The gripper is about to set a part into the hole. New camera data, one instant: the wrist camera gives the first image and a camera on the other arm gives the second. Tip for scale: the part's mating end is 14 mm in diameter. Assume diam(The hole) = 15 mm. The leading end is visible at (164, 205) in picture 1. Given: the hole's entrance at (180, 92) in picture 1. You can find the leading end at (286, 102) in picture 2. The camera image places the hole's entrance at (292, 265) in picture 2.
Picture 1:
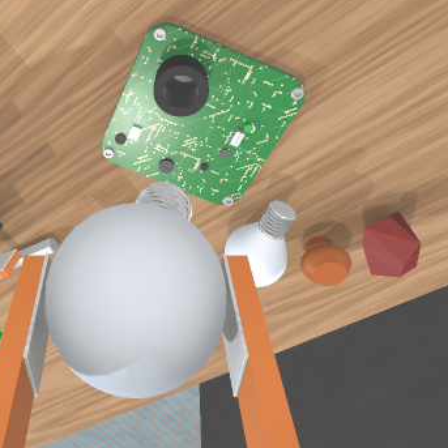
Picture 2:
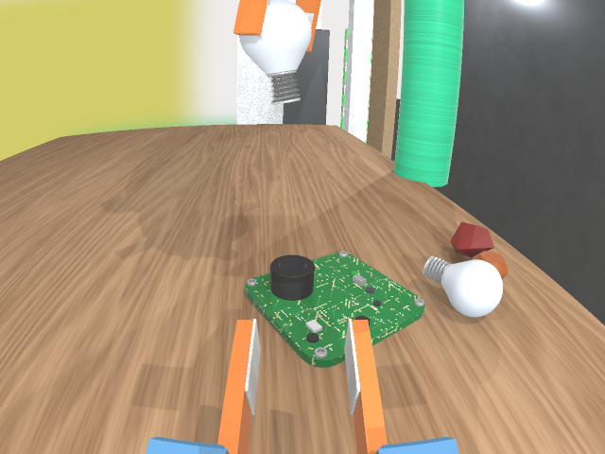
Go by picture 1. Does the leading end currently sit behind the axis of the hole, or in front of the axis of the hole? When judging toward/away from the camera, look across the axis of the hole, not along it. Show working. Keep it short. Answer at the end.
Picture 1: leading end at (164, 205), hole at (180, 92)
Picture 2: leading end at (286, 102), hole at (292, 265)
Let g be the gap along the axis, d the offset away from picture 1's camera, and s the offset to the right in picture 1
s ≈ -3.5 mm
In picture 1 it looks 28.2 mm out along the axis: 0.37 g + 0.93 d + 0.02 s = 28.2
In picture 2 it looks 72.6 mm out along the axis: 0.87 g - 0.29 d + 0.41 s = 72.6
Solving: g = 84.1 mm, d = -3.1 mm
Answer: in front
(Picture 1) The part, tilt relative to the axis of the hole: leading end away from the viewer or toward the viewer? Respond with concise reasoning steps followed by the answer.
Leading end at (164, 205)
30 mm back along its center line: (138, 284)
If it were straight, that would be at (157, 302)
The difference has a component of 14.9 px toward the viewer
At about 3.81 px/mm, that's 14.9 / 3.81 = 3.9 mm
Its tail end leans asin(3.9 / 30) = 7° that way, so its leading end points away from the viewer
Answer: away
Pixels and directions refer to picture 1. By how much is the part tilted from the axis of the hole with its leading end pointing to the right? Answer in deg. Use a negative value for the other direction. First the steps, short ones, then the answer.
Leading end at (164, 205)
30 mm back along its center line: (138, 284)
If it were straight, that would be at (157, 302)
The difference has a component of 19.3 px to the left
At about 5.37 px/mm, that's 19.3 / 5.37 = 3.6 mm
Its tail end leans asin(3.6 / 30) = 7° that way, so its leading end points to the right
Answer: 7
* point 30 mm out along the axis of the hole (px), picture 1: (180, 122)
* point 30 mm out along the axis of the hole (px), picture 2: (293, 212)
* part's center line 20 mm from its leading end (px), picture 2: (279, 59)
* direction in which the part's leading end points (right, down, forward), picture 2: [0.14, 0.90, 0.42]
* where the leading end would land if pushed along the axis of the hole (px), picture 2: (283, 265)
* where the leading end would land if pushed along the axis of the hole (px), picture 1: (172, 84)
